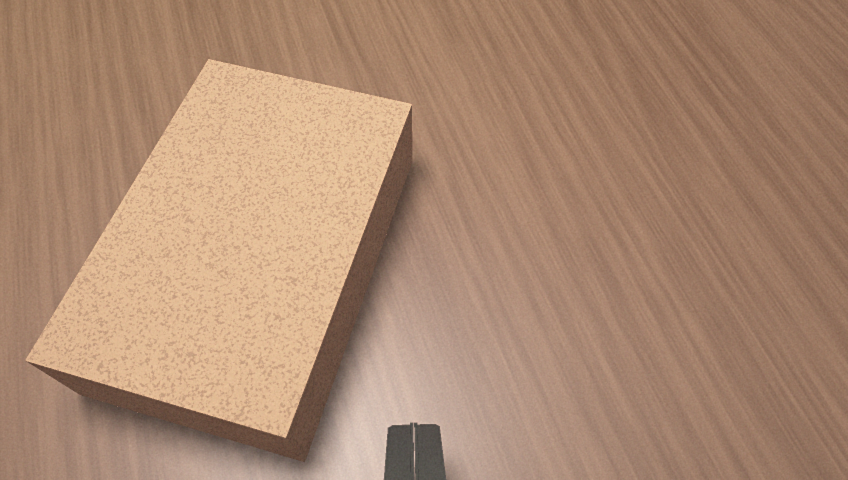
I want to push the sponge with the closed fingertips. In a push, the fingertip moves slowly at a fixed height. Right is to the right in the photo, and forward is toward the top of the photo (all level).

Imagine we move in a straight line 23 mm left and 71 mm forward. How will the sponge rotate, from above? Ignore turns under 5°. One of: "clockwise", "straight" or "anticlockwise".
anticlockwise

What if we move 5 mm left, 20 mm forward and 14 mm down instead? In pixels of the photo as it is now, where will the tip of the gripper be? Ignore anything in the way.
(398, 373)
